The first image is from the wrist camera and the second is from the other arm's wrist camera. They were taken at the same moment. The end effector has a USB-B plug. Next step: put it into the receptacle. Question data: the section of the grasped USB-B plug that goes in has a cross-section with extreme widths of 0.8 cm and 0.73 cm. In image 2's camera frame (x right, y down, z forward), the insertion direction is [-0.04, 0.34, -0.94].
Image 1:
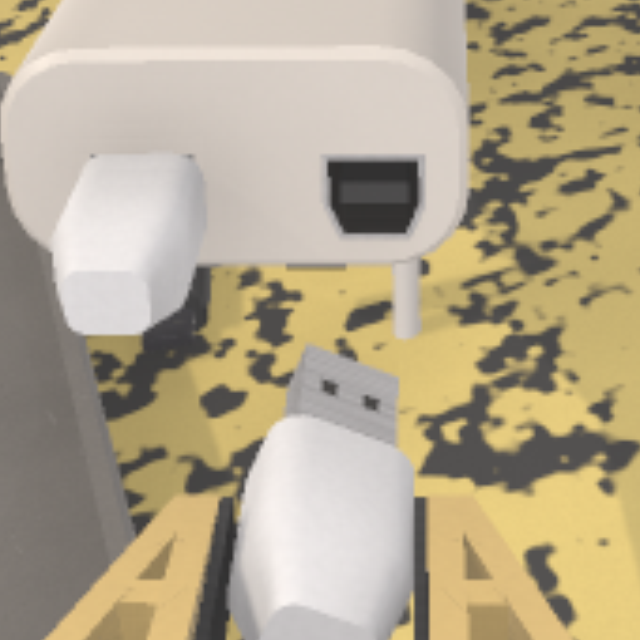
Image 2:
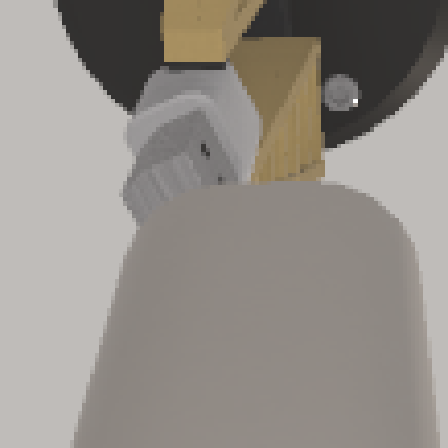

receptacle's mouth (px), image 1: (374,196)
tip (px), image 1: (336,394)
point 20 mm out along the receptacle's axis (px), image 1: (364,308)
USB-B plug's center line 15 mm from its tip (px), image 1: (327,501)
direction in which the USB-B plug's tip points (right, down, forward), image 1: [0.04, -0.36, 0.93]
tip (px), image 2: (170,206)
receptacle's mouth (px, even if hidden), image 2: (227,287)
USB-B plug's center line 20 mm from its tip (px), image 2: (197,127)
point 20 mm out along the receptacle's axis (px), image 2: (240,190)
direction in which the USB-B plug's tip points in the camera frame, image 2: [-0.09, 0.36, -0.93]
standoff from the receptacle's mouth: 23 mm
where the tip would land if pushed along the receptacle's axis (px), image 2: (144,317)
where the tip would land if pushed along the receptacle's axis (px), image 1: (350,258)
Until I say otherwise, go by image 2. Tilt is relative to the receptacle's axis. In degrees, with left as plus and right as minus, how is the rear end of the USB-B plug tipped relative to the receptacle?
-2°
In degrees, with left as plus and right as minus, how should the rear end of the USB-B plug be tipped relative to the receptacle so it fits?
+2°
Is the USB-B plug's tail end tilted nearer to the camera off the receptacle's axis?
yes
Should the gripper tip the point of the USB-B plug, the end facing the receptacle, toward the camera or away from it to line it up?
Toward the camera
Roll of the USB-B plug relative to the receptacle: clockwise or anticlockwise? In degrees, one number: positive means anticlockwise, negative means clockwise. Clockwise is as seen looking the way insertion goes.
-24
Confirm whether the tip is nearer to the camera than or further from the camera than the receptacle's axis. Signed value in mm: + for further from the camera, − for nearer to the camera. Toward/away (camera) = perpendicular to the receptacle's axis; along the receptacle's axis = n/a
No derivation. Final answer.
4
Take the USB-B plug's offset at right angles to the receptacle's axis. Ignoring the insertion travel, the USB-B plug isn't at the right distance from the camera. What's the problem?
It's too far from the camera.
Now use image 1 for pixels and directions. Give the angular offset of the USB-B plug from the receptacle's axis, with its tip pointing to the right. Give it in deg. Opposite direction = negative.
-1
